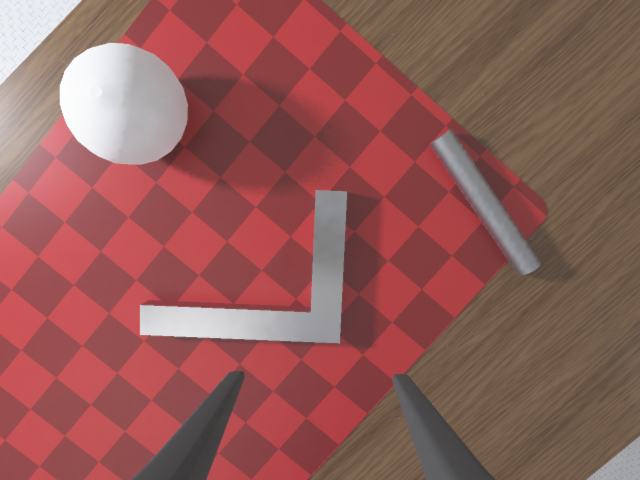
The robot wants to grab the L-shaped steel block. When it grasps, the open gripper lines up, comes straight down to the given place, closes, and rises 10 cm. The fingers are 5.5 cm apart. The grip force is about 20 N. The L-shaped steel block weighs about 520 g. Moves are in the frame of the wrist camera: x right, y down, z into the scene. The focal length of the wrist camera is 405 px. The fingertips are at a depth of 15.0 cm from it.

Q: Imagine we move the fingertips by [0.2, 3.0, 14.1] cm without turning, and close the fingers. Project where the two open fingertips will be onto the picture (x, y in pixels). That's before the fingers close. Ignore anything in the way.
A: [284, 351] and [360, 353]

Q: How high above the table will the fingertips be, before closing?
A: 0.5 cm

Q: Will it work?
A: No

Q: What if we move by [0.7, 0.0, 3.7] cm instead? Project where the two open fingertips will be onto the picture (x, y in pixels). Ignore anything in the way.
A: [274, 348] and [393, 351]

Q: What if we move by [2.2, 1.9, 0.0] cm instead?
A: [303, 427] and [451, 430]

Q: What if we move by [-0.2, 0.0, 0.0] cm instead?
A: [237, 375] and [386, 378]

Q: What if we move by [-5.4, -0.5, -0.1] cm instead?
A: [98, 364] and [247, 366]

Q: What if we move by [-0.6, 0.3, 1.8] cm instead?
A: [238, 368] and [371, 370]

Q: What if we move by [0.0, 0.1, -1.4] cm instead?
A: [236, 391] and [400, 394]

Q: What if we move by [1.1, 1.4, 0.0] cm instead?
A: [274, 412] and [423, 415]

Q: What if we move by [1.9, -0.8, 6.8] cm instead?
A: [303, 319] and [405, 321]
